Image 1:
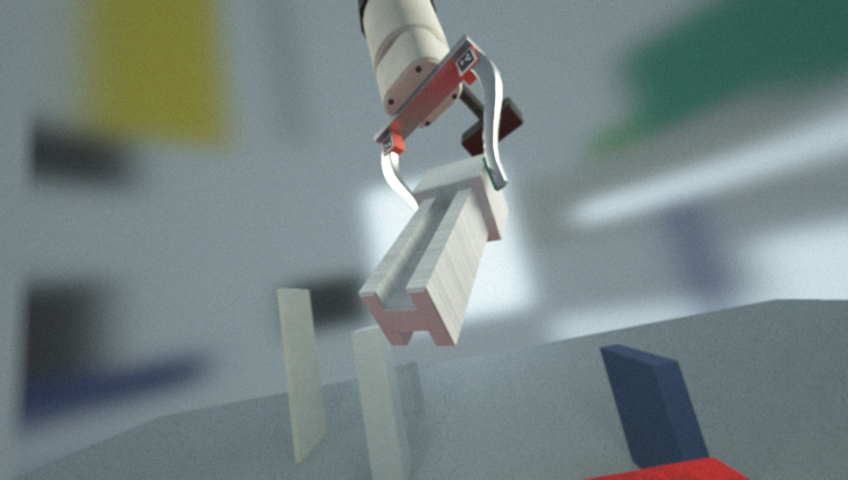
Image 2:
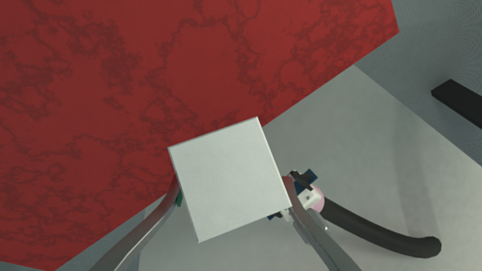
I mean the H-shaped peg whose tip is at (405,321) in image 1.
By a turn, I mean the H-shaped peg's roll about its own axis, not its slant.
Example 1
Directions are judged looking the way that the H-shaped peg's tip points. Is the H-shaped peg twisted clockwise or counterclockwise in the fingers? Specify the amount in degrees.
Counterclockwise, 21.7°

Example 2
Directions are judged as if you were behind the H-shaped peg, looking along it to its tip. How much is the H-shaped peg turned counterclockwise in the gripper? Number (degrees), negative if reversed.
21.7
